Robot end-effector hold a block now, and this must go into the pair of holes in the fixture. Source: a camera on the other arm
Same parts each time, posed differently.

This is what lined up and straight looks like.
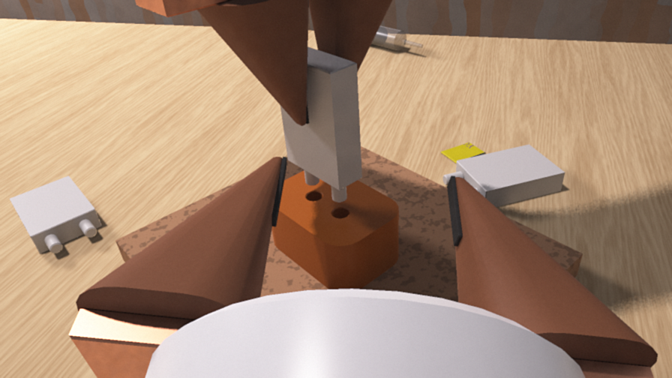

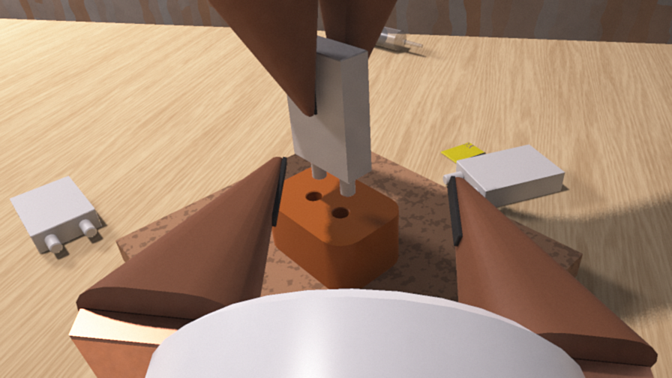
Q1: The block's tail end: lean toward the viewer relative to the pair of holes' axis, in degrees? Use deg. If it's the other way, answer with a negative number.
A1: 0
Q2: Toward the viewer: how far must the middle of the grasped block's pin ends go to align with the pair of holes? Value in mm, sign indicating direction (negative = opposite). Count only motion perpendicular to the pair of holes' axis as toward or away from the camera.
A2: -4
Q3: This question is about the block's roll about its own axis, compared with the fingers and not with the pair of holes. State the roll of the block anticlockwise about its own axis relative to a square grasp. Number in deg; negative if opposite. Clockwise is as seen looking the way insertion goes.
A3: 0
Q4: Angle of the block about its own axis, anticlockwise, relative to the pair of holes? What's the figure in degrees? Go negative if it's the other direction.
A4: 0

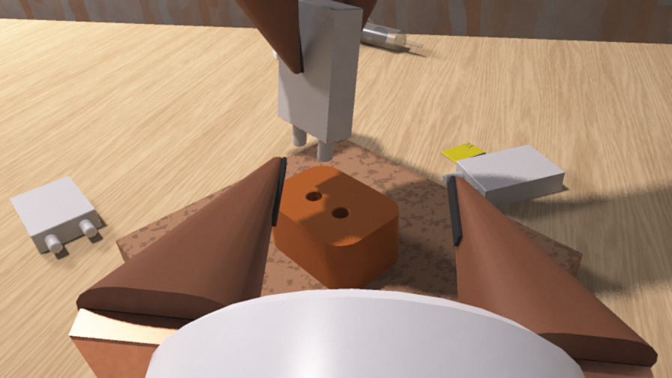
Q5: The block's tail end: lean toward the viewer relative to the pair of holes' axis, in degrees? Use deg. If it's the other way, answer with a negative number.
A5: -6
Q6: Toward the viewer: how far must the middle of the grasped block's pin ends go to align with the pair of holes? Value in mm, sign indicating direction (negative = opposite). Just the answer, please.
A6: +4
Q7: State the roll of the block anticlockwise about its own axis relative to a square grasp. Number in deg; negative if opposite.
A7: +8
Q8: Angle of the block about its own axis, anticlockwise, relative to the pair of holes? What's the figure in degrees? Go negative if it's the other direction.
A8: -3

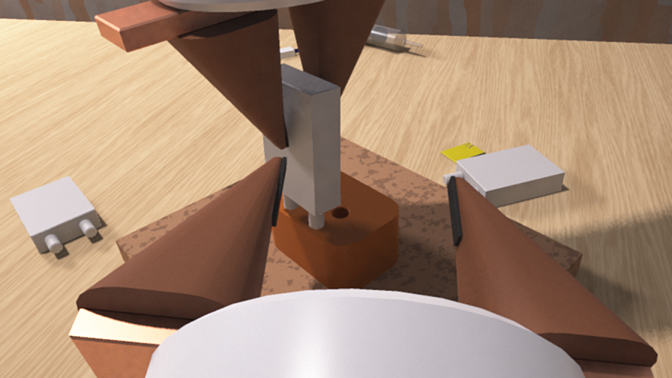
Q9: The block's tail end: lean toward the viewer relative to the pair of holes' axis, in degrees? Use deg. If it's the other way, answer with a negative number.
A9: -3
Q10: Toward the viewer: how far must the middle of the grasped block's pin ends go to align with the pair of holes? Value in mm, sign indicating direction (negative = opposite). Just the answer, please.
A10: -11
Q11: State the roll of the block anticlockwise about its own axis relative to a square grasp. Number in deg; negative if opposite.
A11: 0
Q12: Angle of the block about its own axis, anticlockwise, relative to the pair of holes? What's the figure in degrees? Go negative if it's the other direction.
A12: -2

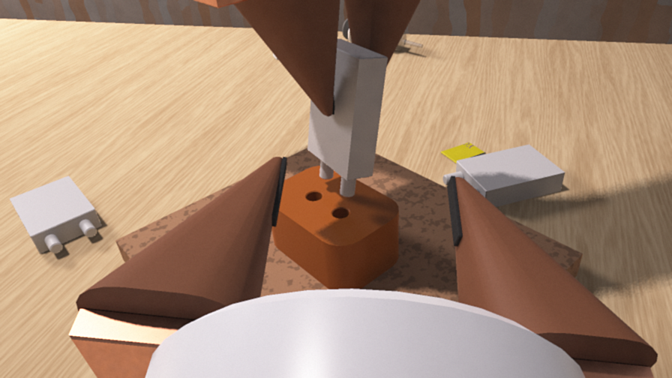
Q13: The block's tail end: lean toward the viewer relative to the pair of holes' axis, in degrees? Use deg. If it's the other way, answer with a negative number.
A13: -7
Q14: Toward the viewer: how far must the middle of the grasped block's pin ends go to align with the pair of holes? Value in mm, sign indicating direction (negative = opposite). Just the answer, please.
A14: +3
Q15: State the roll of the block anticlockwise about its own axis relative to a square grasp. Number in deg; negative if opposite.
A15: -11
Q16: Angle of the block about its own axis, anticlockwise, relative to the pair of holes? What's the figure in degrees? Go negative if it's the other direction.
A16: -11

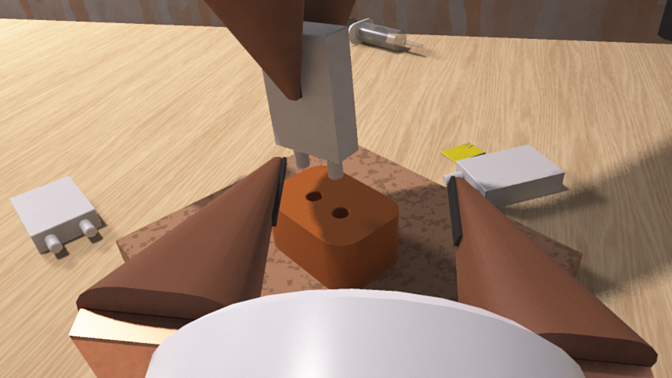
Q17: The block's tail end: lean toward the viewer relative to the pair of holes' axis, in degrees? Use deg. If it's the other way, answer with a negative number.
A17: -2
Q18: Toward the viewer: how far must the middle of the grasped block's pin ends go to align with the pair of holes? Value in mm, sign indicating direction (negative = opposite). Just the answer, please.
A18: -2
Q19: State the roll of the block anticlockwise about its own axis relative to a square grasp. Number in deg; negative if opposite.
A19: -5
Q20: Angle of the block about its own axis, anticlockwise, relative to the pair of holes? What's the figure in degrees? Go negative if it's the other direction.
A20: +11

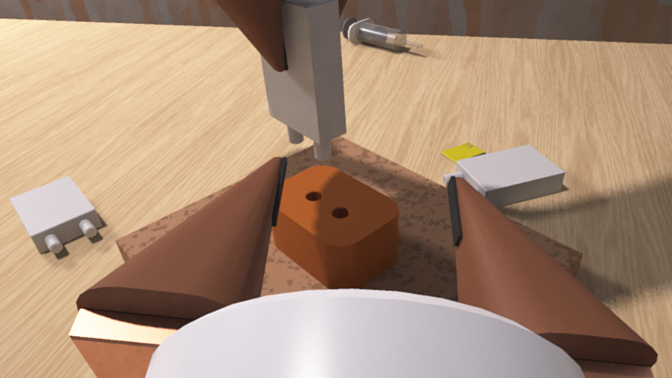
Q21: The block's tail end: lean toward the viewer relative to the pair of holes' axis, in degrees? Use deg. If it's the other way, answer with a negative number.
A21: 0
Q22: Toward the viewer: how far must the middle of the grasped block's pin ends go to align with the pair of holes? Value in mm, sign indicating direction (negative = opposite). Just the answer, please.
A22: -3
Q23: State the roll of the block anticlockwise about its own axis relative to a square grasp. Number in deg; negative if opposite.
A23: 0
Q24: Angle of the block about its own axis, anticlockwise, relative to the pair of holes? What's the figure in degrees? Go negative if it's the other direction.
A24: -3

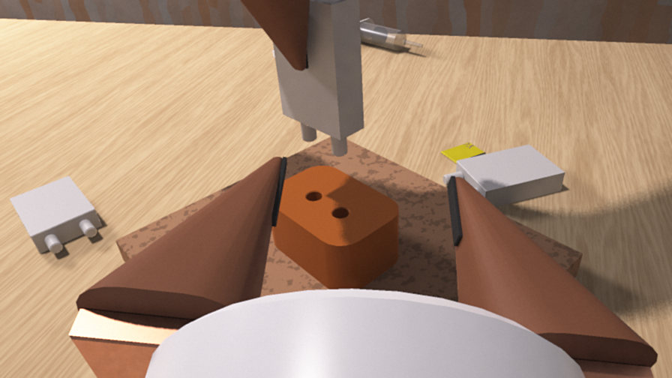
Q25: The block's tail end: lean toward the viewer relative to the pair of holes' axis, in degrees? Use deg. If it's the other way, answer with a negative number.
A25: 0
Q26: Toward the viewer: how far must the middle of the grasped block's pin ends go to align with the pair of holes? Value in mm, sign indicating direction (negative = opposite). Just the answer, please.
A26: -2
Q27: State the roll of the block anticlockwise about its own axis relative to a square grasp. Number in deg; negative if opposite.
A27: -8
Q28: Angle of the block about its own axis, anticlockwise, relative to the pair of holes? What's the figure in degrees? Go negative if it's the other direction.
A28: +2
